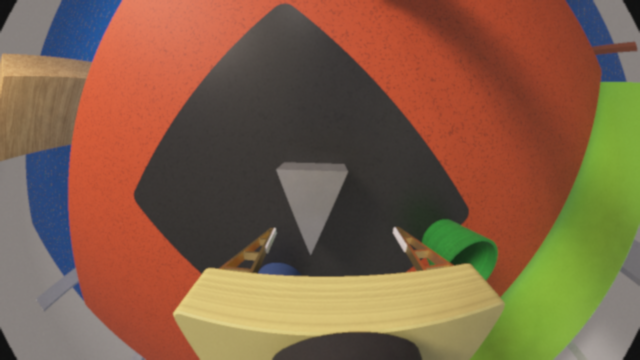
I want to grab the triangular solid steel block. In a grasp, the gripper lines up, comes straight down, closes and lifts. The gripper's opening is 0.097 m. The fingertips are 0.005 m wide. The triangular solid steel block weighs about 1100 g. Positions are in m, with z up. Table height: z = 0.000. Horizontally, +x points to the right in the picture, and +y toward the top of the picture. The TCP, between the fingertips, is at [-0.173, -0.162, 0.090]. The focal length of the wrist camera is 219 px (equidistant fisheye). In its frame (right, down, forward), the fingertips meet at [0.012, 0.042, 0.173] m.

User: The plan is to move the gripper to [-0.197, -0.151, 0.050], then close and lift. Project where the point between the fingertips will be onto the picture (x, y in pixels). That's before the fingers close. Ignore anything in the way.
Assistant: [308, 202]

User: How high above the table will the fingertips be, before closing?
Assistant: 0.050 m

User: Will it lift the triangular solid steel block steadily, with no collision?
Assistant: No.

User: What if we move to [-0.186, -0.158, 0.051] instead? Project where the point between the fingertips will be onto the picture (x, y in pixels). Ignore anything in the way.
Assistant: [320, 209]

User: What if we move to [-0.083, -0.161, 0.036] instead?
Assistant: [414, 206]

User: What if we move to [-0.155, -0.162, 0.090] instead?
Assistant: [357, 231]

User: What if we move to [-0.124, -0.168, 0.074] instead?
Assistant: [388, 228]
